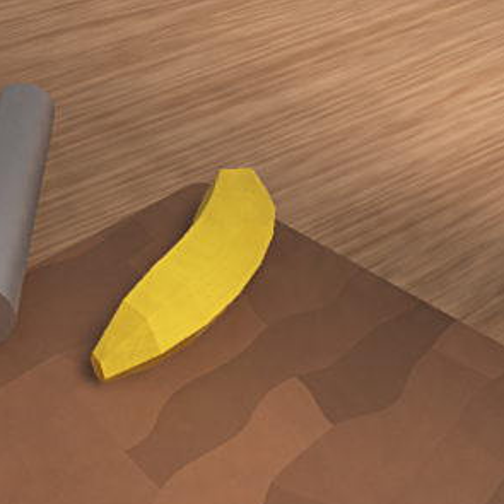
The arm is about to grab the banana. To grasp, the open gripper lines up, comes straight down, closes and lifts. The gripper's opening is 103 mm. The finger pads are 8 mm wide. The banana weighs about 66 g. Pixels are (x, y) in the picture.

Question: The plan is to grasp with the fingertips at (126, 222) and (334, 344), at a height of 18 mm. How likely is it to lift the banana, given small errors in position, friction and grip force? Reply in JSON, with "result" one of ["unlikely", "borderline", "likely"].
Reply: {"result": "borderline"}
